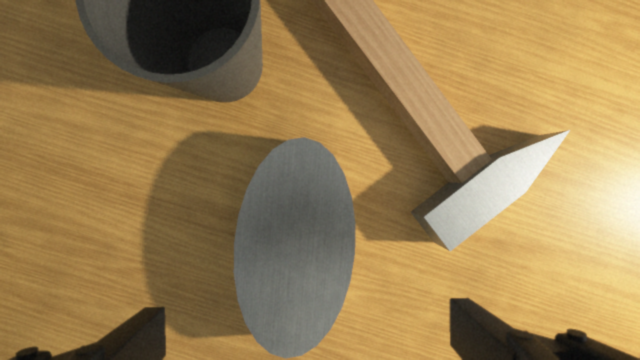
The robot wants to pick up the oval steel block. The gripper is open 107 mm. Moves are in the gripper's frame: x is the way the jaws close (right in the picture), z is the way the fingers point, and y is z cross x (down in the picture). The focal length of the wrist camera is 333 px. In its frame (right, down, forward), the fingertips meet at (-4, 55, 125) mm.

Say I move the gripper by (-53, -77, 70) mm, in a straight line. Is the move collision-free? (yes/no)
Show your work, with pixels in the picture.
Path of the gripper's tip: (309, 326) to (215, 142)
Height above the table: 126 mm to 55 mm
Nothing is in the way.
Answer: yes

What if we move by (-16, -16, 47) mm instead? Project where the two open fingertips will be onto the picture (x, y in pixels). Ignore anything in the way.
(171, 257) and (380, 252)

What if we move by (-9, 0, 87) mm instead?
(209, 266) and (378, 262)

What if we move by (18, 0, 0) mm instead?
(214, 329) and (495, 320)

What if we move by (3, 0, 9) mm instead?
(183, 320) and (448, 312)

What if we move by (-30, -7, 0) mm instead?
(81, 315) and (370, 306)

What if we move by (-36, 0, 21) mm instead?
(100, 311) and (348, 303)
